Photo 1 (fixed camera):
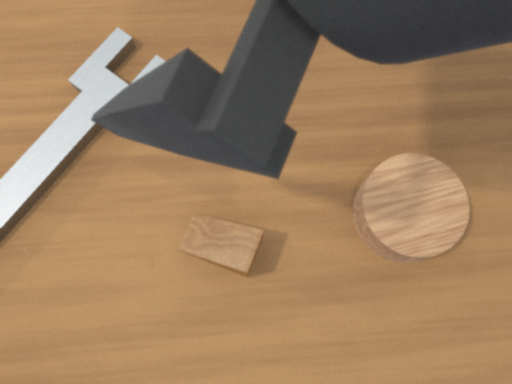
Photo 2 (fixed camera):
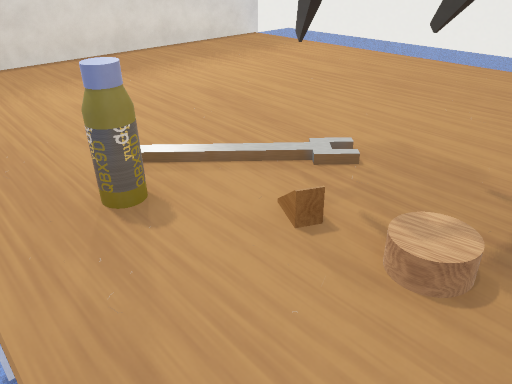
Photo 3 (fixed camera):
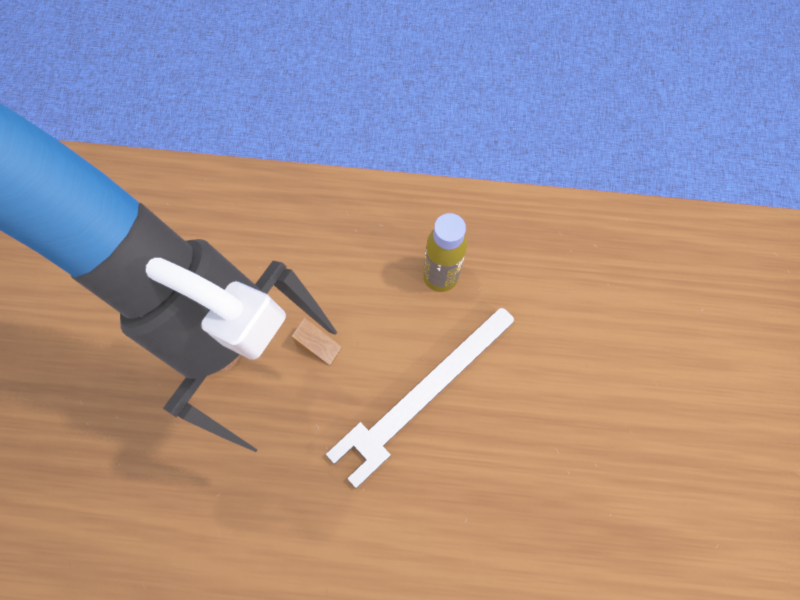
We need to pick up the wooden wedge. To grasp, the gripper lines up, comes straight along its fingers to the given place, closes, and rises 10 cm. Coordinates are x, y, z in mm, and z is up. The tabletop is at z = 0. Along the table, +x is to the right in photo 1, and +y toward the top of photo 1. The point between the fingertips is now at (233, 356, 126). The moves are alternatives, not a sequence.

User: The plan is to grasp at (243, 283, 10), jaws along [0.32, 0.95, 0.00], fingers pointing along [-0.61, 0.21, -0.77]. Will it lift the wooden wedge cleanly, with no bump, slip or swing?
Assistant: Yes.

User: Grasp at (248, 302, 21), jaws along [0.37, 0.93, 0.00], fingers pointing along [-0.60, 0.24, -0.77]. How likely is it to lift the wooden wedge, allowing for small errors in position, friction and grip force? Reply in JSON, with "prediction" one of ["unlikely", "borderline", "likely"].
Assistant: {"prediction": "borderline"}

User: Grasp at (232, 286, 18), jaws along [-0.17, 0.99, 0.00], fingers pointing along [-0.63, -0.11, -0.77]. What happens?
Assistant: It slips out as the fingers close.
